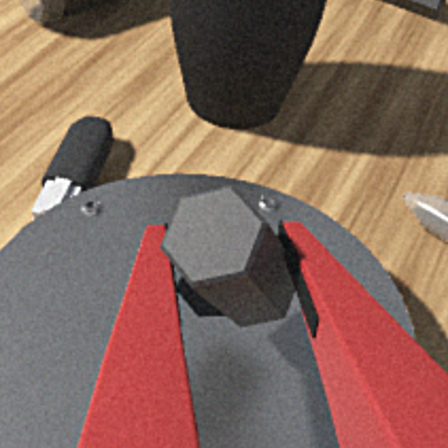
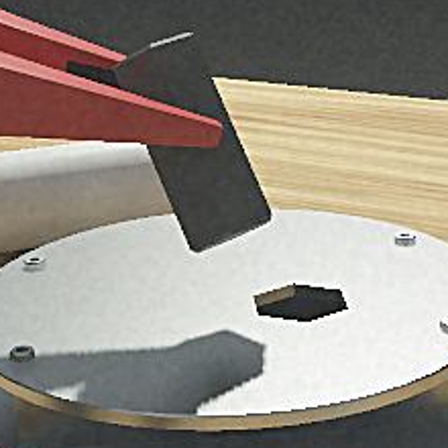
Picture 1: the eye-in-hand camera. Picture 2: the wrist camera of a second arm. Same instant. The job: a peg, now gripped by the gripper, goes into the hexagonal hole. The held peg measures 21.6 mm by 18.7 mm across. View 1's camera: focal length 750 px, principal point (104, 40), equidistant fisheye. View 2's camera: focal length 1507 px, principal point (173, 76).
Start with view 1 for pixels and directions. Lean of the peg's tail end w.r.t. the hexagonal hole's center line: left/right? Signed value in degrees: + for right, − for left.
-16

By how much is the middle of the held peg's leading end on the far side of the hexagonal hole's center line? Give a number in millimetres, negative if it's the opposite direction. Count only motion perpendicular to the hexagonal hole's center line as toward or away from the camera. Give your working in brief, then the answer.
View 1: tip at (257, 286), hexagonal hole at (215, 286)
View 2: tip at (233, 236), hexagonal hole at (300, 302)
Let g be the gap along the axis, d the offset away from view 1's camera, and s the offset to the right in view 1
s ≈ 10.5 mm
In view 1 it looks 1.5 mm out along the axis: 0.6 g + 0.8 d - 0.03 s = 1.5
In view 2 it looks 14.1 mm out along the axis: 0.93 g - 0.07 d - 0.37 s = 14.1
Solving: g = 18.5 mm, d = -11.6 mm
Final answer: -11.6

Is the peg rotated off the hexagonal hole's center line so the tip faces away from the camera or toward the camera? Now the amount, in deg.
Away, 26°
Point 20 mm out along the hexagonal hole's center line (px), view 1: (224, 239)
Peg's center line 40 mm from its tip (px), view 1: (216, 239)
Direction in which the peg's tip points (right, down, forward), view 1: [0.38, 0.52, 0.77]
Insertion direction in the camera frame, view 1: [0.00, 0.82, 0.57]
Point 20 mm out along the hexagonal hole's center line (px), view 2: (296, 215)
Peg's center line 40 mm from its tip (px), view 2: (159, 66)
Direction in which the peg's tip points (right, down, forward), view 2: [0.39, 0.90, -0.16]
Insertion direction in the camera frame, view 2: [0.05, 0.97, 0.23]
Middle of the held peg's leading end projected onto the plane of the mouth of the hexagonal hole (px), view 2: (237, 318)
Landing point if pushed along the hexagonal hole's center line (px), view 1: (246, 329)
